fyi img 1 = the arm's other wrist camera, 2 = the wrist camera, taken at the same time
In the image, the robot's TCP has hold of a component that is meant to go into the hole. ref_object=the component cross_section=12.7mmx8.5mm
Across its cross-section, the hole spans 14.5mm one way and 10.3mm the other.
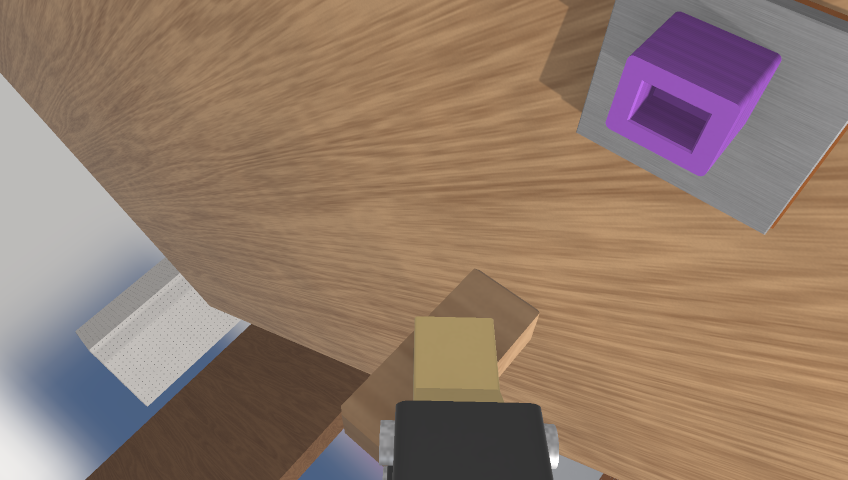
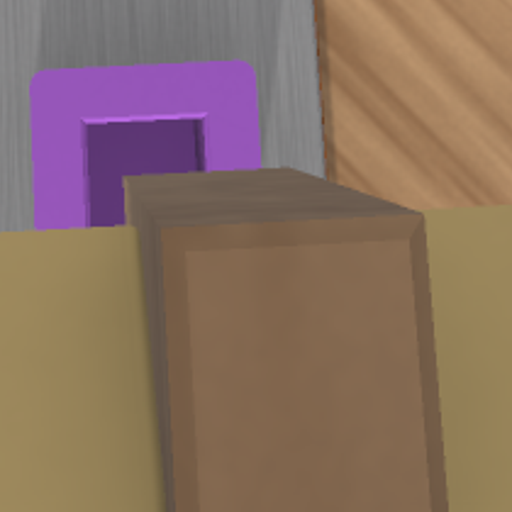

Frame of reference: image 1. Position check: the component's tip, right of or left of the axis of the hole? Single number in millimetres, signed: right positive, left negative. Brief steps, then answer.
Leading end at [505, 301], hole at [667, 117]
Gap along the axis ≈ 58.5 mm
Pushed straight in, it lands at [669, 118]
Its miss has a component of 2.6 px right
Scale that way ≈ 4.9 px/mm
Offset = 2.6 / 4.9 = 0.5 mm
Answer: 0.5
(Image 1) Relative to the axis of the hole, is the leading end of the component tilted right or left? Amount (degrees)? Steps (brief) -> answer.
Leading end at [505, 301]
30 mm back along its center line: [383, 437]
If it were straight, that would be at [382, 437]
The difference has a component of 0.2 px right
At about 7.12 px/mm, that's 0.2 / 7.12 = 0.0 mm
Its rear end leans asin(0.0 / 30) = 0° that way
Answer: 0°
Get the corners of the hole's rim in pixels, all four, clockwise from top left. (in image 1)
[643, 82], [709, 114], [690, 151], [629, 120]
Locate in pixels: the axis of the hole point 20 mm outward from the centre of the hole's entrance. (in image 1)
[619, 170]
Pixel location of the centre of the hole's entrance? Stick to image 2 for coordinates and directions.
[149, 206]
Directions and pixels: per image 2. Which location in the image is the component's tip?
[212, 299]
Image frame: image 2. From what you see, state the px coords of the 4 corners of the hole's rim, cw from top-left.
[86, 123], [203, 117], [213, 289], [93, 296]
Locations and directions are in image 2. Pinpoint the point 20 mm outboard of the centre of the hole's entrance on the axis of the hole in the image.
[164, 225]
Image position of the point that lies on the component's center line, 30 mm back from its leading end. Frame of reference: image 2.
[299, 419]
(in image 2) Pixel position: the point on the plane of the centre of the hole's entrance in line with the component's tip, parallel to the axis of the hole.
[149, 212]
